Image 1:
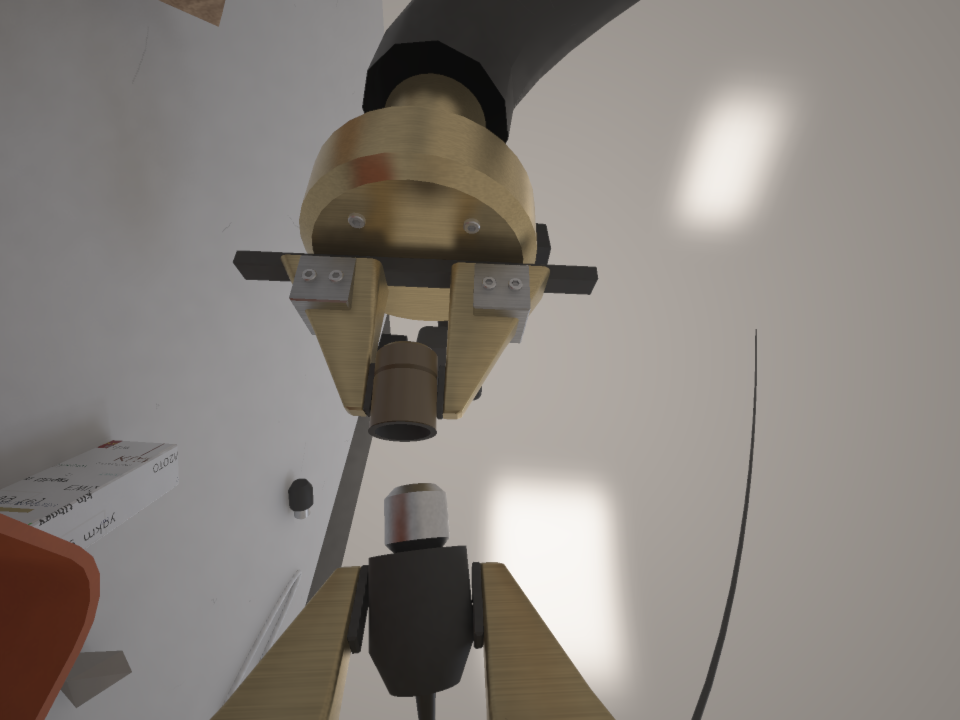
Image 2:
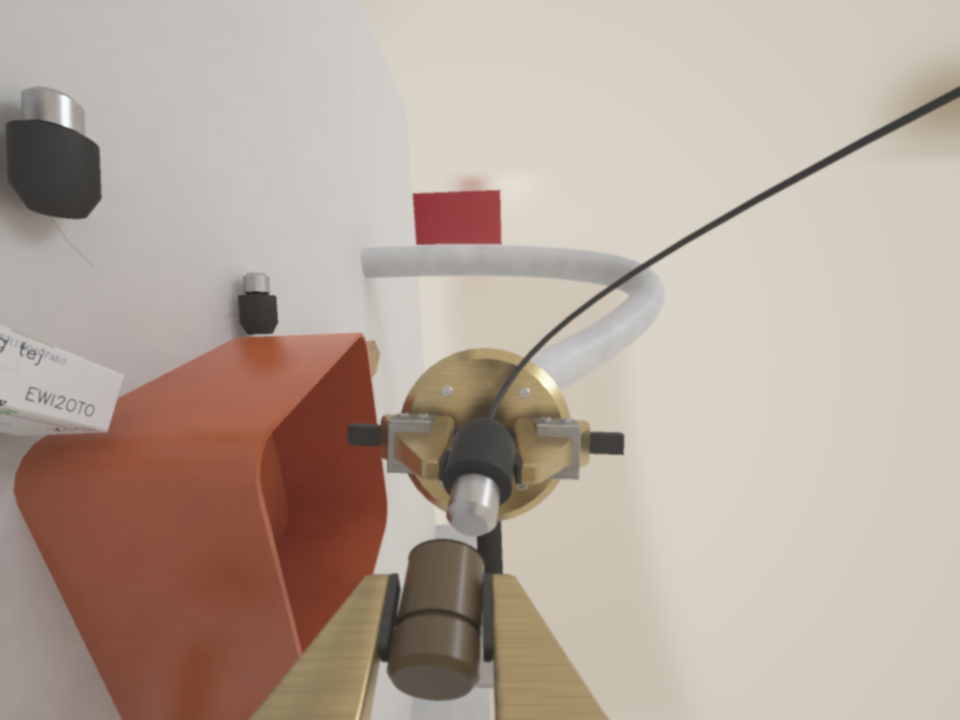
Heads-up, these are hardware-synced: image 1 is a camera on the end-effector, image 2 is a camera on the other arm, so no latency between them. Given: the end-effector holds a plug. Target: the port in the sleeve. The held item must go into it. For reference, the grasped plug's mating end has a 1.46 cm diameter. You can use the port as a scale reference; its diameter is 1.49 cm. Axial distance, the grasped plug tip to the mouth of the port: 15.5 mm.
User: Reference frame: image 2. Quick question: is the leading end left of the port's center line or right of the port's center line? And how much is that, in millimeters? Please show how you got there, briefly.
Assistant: Leading end at (469, 524), port at (446, 562)
Gap along the axis ≈ 15.5 mm
Pushed straight in, it lands at (465, 579)
Its miss has a component of 20.9 px right
Scale that way ≈ 4.14 px/mm
Offset = 20.9 / 4.14 = 5.0 mm
Final answer: Right, 5.0 mm
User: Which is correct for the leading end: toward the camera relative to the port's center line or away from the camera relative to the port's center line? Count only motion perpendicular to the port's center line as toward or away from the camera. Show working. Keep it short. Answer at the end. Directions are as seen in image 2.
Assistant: Image 2: leading end at (469, 524), port at (446, 562)
Image 1: leading end at (415, 487), port at (402, 432)
Let g be the gap along the axis, d the offset away from image 2's camera, and s the offset to the right in image 2
s ≈ 5.0 mm
In image 2 it looks 10.0 mm out along the axis: 0.85 g - 0.53 d + 0.01 s = 10.0
In image 1 it looks 12.8 mm out along the axis: 0.96 g - 0.28 d - 0.06 s = 12.8
Solving: g = 15.4 mm, d = 5.8 mm
Final answer: Away
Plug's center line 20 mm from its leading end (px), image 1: (419, 582)
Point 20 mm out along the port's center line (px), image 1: (398, 511)
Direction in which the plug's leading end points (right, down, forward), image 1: [-0.12, -0.89, 0.44]
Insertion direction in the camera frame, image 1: [-0.03, -0.89, 0.45]
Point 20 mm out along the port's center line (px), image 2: (454, 495)
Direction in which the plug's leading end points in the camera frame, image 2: [-0.14, 0.52, -0.84]
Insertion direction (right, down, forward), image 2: [-0.05, 0.52, -0.85]
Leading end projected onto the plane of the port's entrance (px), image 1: (417, 424)
